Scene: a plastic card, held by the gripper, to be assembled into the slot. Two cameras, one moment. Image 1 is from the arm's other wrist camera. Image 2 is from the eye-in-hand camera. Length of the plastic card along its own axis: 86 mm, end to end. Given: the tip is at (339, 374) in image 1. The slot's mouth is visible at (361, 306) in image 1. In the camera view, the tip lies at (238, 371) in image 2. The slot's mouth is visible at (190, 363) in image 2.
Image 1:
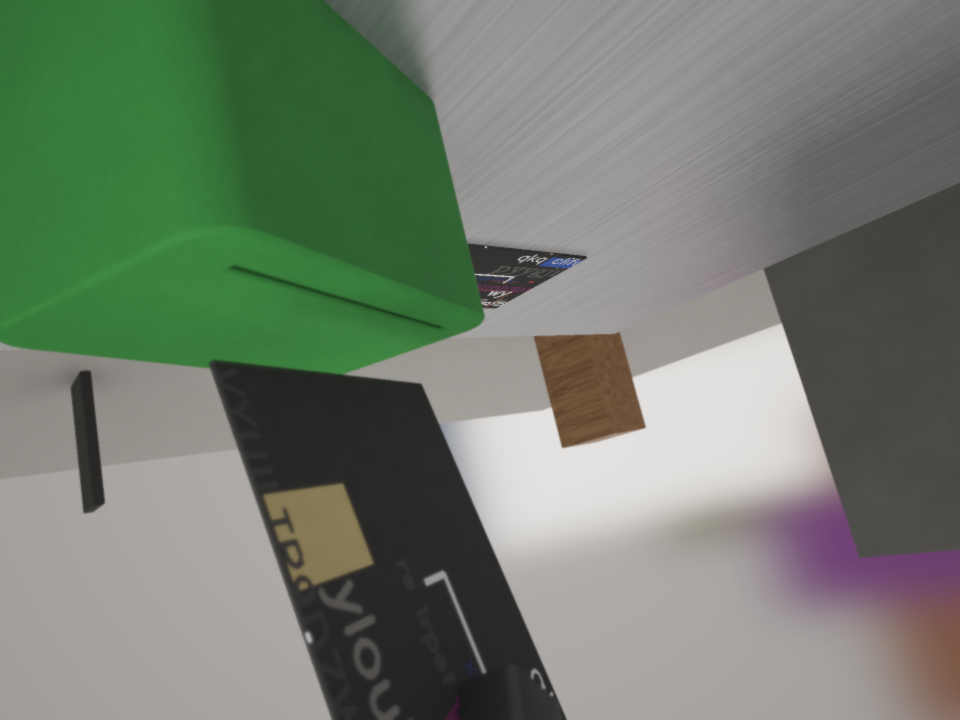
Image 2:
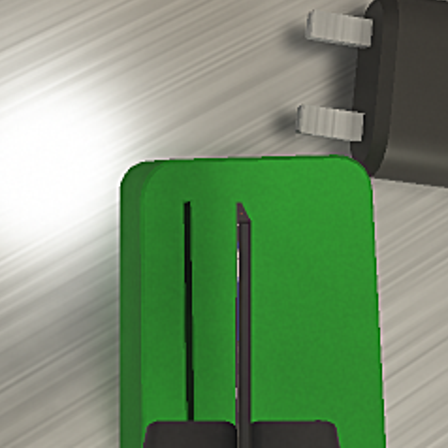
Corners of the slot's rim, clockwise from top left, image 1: (233, 272), (240, 268), (443, 327), (437, 329)
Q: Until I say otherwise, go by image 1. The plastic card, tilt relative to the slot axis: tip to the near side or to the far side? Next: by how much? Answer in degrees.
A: Far side, 5°
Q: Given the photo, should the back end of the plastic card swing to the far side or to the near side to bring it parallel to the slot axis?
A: Far side
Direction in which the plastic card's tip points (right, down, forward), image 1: [-0.41, -0.88, 0.25]
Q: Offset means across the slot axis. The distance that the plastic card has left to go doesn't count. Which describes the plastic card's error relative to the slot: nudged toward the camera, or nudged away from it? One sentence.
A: It's nudged away from the camera.
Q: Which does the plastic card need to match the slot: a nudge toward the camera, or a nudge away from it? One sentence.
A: It needs a nudge toward the camera.
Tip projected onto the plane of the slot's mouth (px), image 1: (328, 319)
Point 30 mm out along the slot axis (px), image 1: (398, 496)
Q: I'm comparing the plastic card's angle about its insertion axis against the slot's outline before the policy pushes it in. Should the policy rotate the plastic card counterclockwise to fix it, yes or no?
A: Yes.
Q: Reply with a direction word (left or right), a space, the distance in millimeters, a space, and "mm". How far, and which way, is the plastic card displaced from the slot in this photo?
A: left 5.3 mm
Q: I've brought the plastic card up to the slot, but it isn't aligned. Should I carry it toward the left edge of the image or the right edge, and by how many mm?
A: The right edge, 5.3 mm
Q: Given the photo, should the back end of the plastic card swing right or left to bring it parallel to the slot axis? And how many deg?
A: Left, 11°
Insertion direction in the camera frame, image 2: [-0.21, 0.18, 0.96]
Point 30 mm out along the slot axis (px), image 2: (223, 409)
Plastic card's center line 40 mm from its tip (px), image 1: (438, 622)
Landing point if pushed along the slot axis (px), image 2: (227, 360)
